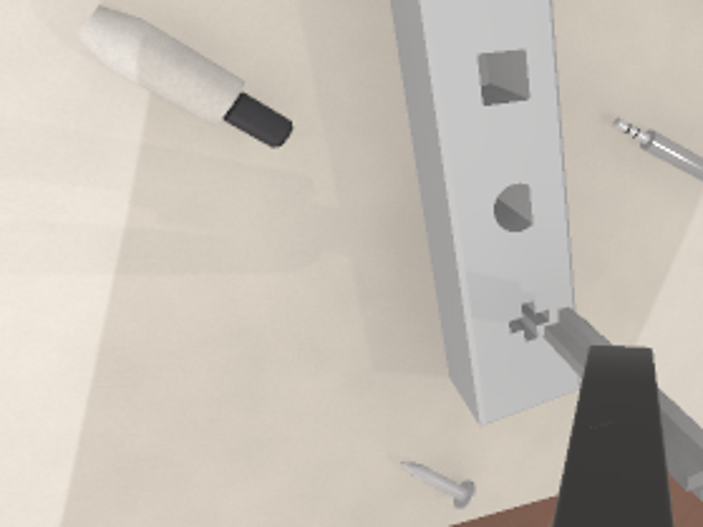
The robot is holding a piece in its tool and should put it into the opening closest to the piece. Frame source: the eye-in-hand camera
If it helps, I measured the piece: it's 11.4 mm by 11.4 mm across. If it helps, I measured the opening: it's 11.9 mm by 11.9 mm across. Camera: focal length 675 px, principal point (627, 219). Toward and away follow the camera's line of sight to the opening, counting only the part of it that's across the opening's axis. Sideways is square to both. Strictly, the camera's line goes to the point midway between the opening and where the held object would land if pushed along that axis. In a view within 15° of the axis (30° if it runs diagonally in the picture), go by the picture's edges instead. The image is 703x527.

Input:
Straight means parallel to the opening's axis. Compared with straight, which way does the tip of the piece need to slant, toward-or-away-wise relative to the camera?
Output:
Away from the camera
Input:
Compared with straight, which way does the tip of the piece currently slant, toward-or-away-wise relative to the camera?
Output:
Toward the camera
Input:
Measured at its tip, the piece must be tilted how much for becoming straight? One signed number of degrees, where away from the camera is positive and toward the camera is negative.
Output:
+3°
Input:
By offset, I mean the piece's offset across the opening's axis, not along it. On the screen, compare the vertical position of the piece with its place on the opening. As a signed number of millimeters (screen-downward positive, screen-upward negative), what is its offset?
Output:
-5 mm
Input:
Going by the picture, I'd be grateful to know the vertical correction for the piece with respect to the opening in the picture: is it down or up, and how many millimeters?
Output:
Down, 5 mm
